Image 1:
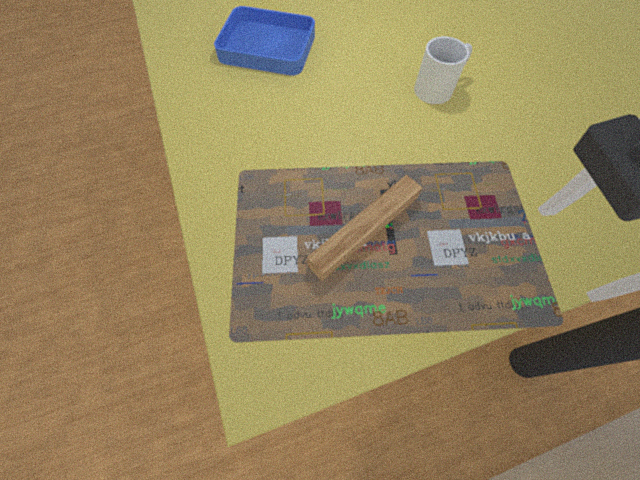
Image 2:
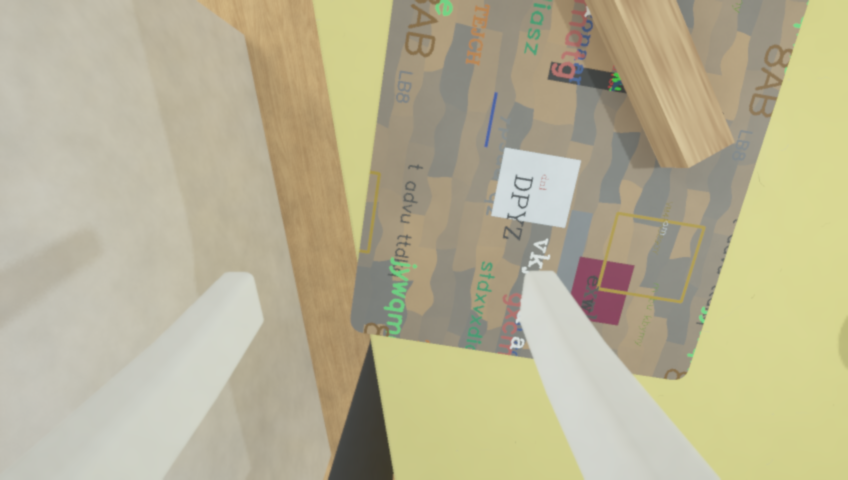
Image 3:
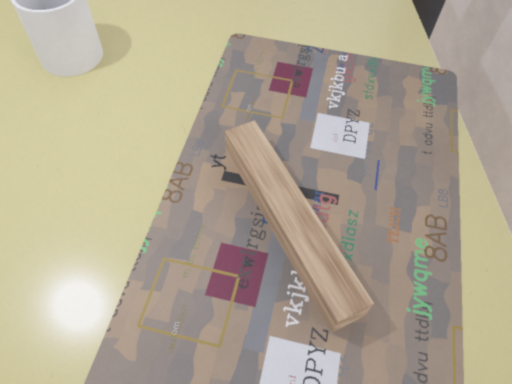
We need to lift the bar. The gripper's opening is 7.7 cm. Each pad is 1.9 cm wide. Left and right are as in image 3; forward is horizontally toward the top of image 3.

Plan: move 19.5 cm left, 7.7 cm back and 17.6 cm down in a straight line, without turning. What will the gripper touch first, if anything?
The bar
